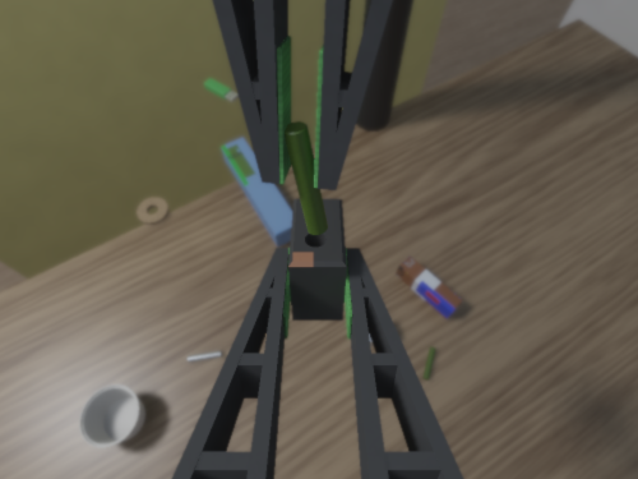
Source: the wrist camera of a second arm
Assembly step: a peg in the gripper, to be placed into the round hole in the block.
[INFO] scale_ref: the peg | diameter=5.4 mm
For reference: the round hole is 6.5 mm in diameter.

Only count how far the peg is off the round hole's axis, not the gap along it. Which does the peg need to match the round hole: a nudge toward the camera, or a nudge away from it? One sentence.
It needs a nudge away from the camera.
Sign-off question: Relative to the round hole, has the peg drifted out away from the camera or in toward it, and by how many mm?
In toward the camera, 9 mm
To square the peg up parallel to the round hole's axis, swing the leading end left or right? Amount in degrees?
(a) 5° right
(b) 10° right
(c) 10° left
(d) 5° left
c
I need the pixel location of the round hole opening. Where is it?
x=315, y=239
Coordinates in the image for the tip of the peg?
x=317, y=229
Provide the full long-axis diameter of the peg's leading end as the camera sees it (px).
21 px
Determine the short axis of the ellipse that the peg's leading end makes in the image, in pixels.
14 px
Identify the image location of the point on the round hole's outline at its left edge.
x=304, y=239
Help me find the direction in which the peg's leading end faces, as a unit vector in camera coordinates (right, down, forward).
[0.17, 0.73, 0.66]
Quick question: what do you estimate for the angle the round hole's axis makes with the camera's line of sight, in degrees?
46°
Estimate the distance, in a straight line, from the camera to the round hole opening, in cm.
12.0 cm
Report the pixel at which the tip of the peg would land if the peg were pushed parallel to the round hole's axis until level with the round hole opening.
x=317, y=260
